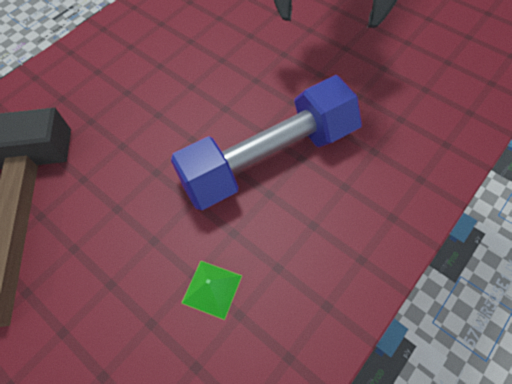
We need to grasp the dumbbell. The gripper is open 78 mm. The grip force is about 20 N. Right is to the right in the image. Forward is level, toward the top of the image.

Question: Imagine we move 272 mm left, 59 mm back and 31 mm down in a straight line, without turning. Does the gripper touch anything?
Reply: No
